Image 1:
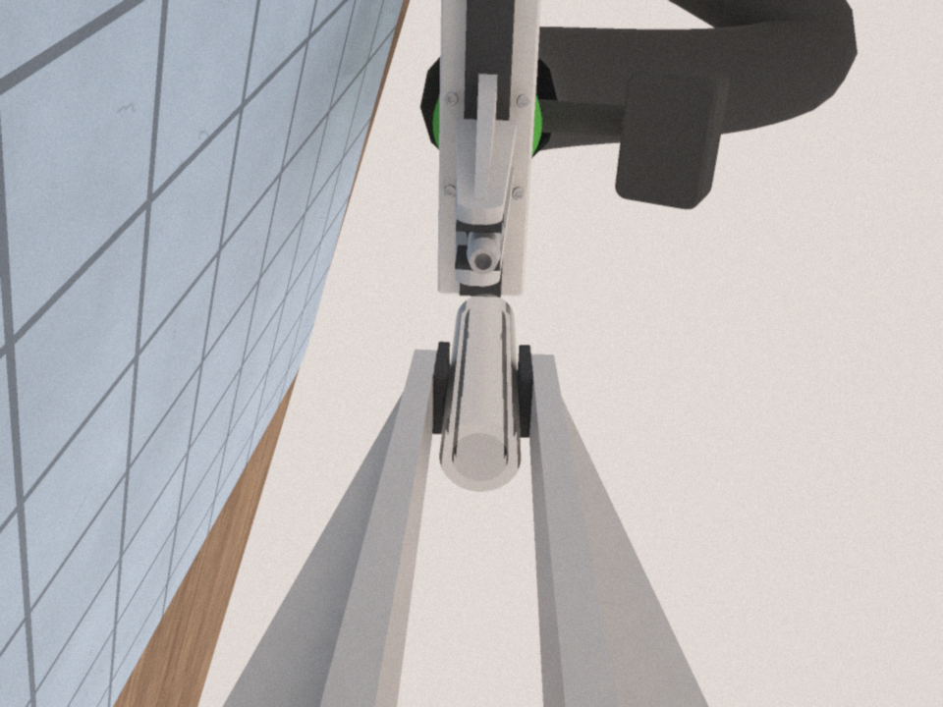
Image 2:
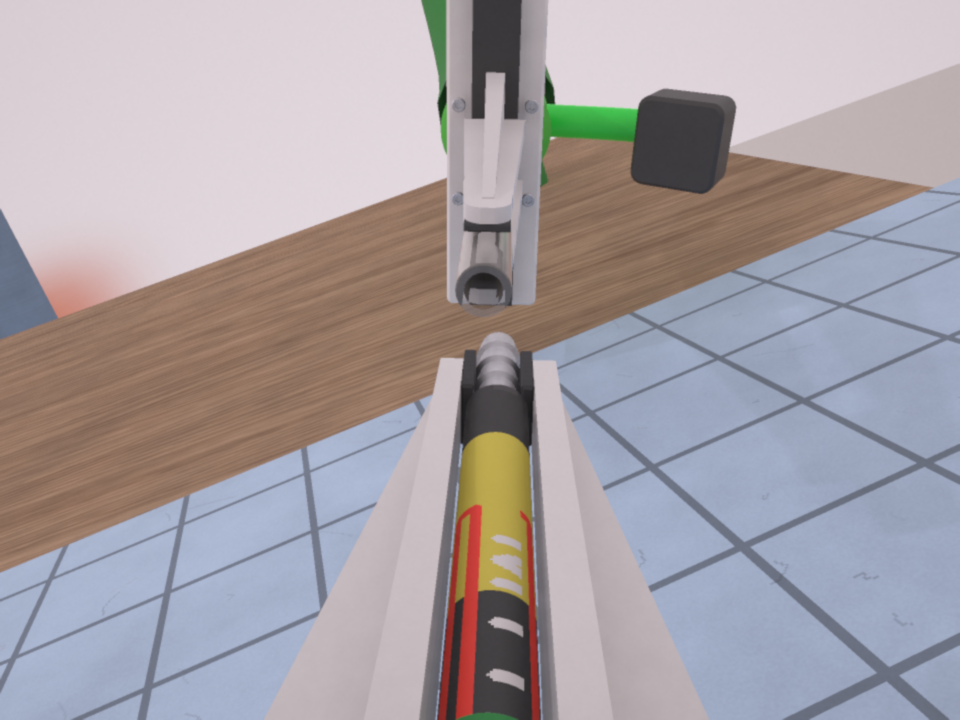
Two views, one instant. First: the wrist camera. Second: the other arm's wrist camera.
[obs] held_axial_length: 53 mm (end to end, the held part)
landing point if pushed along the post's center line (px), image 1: x=487, y=276
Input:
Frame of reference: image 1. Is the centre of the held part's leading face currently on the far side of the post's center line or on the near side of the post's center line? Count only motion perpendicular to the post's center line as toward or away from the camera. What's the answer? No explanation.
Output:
far side
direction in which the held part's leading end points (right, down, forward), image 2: [-0.03, 0.42, -0.90]
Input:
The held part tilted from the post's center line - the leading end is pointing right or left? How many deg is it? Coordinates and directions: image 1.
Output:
0 degrees
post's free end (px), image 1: x=483, y=261
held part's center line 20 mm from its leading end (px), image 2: x=485, y=261
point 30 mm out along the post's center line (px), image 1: x=480, y=310
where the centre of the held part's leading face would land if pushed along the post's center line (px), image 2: x=479, y=342
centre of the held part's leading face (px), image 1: x=485, y=321
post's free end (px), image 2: x=498, y=347
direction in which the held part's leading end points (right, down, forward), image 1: [0.03, -0.43, 0.90]
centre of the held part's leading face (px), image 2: x=483, y=291
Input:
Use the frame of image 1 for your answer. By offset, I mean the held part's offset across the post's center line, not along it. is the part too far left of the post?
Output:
no
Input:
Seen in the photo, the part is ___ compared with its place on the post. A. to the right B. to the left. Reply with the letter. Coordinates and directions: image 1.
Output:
A
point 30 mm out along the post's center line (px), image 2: x=499, y=291
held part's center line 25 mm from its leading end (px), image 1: x=483, y=375
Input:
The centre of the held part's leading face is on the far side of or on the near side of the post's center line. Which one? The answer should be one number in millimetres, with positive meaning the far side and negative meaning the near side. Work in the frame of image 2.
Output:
-0.9
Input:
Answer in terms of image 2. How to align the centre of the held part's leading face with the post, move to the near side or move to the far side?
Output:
far side
